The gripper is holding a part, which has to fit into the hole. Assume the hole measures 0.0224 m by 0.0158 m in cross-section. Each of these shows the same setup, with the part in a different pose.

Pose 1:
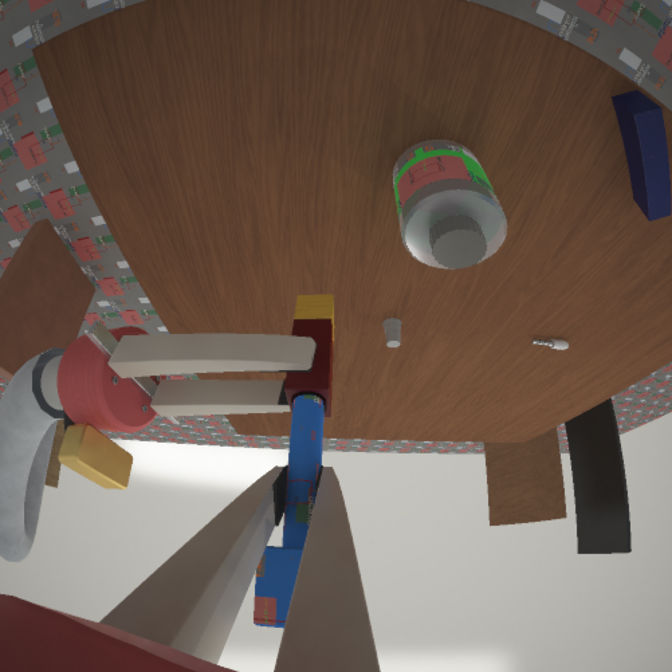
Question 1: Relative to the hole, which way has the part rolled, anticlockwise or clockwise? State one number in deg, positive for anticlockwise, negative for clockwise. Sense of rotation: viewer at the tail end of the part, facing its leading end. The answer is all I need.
0

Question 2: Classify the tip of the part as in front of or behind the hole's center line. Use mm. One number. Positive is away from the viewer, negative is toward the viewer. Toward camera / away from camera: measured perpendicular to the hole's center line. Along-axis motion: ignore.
0.0

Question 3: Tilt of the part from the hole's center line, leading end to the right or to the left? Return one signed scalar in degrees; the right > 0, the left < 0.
0

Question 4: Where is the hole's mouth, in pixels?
(309, 404)

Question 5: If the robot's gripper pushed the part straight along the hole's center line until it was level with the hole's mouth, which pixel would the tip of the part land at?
(309, 404)

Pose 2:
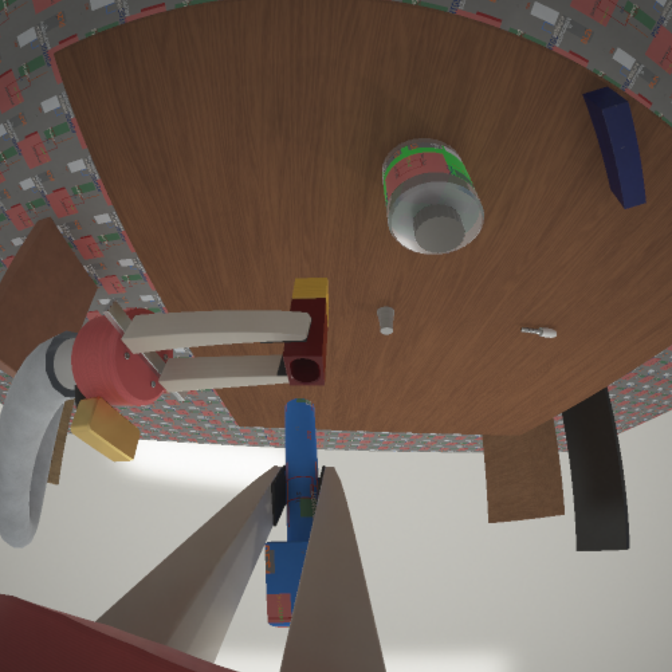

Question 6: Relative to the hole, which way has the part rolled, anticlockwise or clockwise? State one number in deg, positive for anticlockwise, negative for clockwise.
-5

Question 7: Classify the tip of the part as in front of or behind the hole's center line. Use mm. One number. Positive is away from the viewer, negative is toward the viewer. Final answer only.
-1.7

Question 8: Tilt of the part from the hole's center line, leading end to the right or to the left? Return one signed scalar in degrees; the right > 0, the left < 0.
-5

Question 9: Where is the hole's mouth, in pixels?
(304, 371)

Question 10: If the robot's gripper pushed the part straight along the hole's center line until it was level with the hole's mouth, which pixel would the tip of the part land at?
(303, 369)

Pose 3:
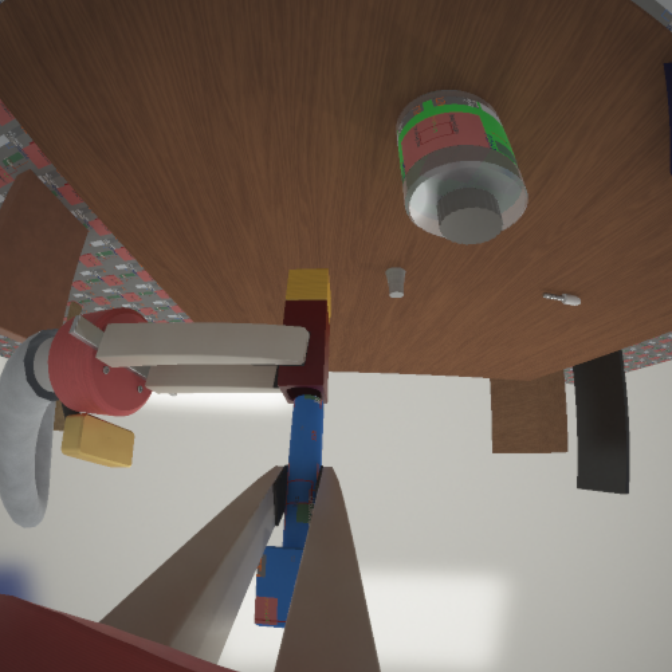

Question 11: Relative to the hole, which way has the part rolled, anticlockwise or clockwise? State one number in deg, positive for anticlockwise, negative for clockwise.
-2

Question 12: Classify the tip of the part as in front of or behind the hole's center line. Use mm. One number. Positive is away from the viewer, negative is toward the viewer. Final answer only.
6.3

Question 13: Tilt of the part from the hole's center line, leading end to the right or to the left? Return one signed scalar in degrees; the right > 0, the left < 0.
2

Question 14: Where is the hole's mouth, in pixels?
(304, 395)

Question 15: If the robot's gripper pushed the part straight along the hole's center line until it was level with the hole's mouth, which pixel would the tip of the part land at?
(309, 399)

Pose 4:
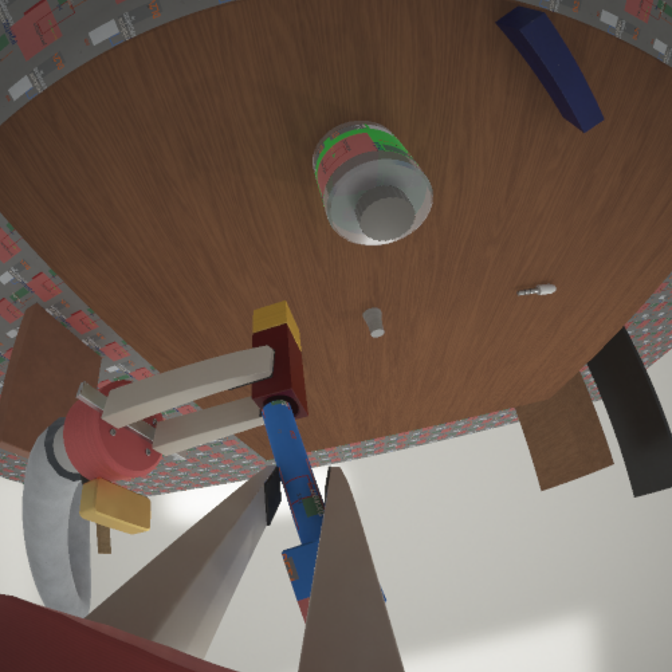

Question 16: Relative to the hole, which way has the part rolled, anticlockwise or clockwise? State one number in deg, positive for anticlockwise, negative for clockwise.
-12

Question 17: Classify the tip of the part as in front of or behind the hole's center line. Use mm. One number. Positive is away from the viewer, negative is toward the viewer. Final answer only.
-0.1

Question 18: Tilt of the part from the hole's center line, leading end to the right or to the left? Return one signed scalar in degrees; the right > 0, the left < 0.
-11

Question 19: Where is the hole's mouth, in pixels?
(281, 408)

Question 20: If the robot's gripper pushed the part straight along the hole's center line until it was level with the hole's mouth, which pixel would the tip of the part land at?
(276, 408)

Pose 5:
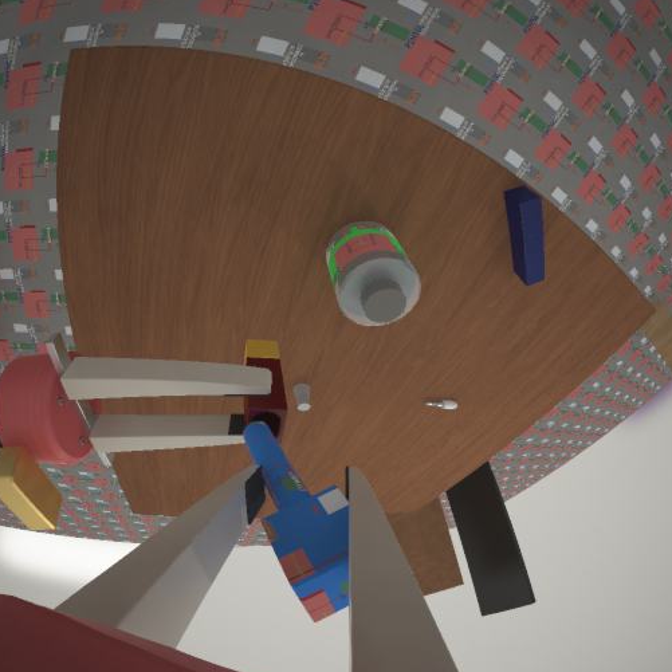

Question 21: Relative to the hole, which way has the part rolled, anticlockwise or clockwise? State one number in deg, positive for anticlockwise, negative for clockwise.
20

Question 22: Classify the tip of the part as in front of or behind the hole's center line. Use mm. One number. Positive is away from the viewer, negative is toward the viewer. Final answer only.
3.1

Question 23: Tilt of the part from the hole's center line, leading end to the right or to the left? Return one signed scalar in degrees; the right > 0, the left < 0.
-13

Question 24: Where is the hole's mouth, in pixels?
(265, 427)

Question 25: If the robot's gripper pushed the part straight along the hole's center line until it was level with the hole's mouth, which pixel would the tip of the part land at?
(257, 432)

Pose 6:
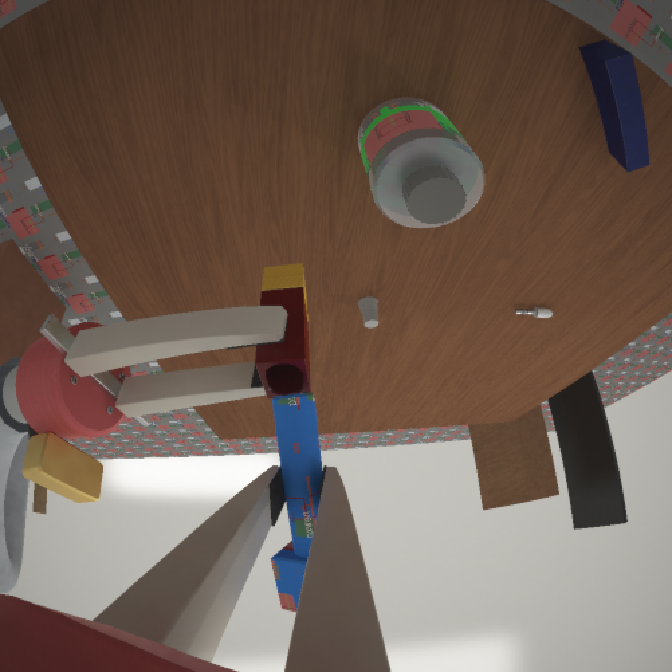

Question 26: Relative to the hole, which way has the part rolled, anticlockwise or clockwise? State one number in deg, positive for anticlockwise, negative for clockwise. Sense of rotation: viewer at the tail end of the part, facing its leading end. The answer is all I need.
26

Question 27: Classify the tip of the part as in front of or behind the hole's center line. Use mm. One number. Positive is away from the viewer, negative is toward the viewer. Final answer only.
0.8

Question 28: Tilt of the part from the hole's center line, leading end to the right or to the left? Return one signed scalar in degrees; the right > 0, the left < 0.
-6

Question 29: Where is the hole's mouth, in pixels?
(284, 380)

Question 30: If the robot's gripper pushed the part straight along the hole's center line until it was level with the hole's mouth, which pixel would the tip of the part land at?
(292, 381)
